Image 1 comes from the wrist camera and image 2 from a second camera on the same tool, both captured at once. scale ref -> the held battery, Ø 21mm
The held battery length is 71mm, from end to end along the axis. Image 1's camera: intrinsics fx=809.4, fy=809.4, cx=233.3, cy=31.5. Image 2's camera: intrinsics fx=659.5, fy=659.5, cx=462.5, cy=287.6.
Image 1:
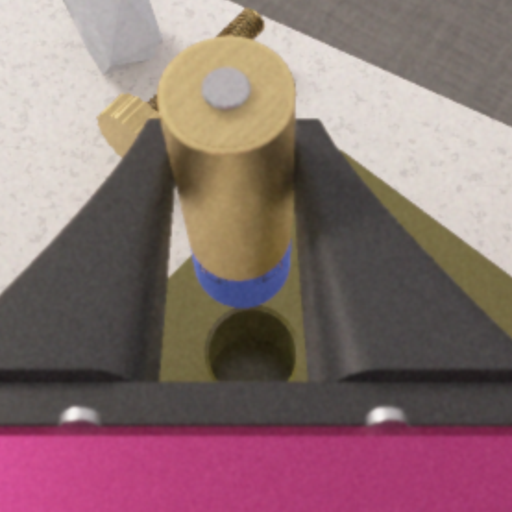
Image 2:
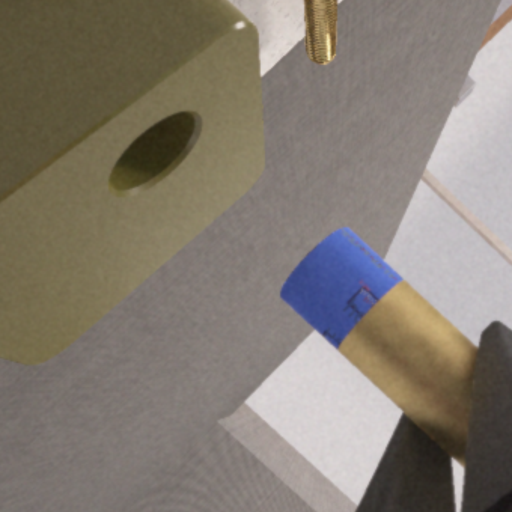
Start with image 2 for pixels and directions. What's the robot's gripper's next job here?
Swing the held battery's back end 4° further from the camera, pivoting on its tip. Move the held battery 6.1 mm toward the bottom of the picture and 4.6 mm nearer to the camera. Then slide it straight in.
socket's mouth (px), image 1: (252, 351)
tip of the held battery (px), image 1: (242, 260)
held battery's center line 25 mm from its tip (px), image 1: (237, 213)
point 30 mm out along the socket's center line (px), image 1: (254, 305)
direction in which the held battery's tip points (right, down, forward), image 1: [0.04, 0.59, 0.81]
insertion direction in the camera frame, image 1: [0.00, 0.64, 0.77]
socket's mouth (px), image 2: (157, 155)
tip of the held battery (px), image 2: (314, 261)
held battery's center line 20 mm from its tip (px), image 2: (381, 324)
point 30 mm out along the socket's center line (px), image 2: (264, 255)
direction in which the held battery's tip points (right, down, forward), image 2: [-0.73, -0.68, 0.03]
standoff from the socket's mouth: 37.6 mm
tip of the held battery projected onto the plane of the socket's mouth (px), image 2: (185, 141)
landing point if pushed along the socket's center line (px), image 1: (241, 323)

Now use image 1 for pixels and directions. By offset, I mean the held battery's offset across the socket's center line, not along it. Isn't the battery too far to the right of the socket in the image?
No

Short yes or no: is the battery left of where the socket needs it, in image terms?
Yes
